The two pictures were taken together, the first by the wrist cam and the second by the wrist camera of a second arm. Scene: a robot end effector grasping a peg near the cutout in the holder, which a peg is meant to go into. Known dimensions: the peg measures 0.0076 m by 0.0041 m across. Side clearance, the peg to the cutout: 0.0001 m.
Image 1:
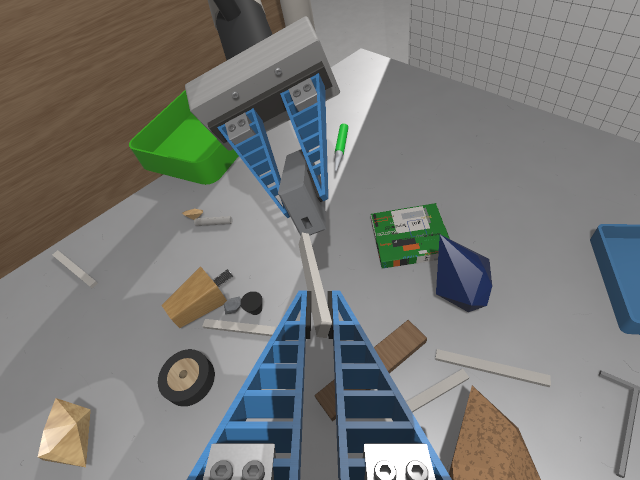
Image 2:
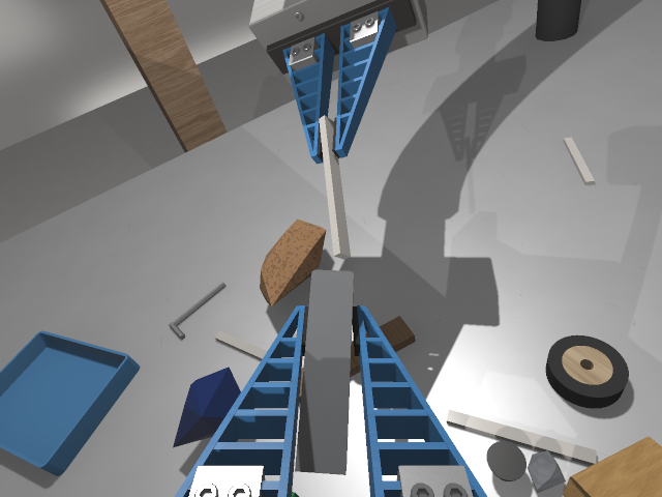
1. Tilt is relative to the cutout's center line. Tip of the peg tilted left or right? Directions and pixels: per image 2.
Right

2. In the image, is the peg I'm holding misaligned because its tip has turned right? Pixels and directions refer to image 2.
Yes

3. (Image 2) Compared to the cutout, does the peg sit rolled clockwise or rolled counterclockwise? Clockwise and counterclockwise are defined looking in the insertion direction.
clockwise

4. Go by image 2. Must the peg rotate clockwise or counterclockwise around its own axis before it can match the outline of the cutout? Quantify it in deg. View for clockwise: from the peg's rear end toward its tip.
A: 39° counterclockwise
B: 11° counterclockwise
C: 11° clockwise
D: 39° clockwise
A

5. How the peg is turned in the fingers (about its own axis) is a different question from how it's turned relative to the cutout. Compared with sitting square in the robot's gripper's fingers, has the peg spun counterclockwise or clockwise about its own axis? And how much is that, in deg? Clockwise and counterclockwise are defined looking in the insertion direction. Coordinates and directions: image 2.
15° clockwise

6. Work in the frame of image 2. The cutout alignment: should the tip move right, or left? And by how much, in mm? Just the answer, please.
2 mm left

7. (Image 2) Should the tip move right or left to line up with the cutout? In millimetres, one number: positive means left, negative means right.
2
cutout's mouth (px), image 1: [306, 223]
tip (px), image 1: [303, 239]
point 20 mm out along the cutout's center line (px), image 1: [305, 240]
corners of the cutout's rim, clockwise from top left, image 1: [300, 219], [307, 216], [312, 227], [306, 229]
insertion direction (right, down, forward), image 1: [0.00, -0.51, 0.86]
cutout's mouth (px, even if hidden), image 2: [336, 289]
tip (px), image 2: [342, 256]
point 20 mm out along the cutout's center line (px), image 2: [338, 248]
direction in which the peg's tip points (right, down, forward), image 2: [0.10, 0.91, -0.40]
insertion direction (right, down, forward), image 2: [-0.06, 0.91, -0.41]
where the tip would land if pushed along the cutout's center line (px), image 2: [340, 289]
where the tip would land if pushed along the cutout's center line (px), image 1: [304, 225]
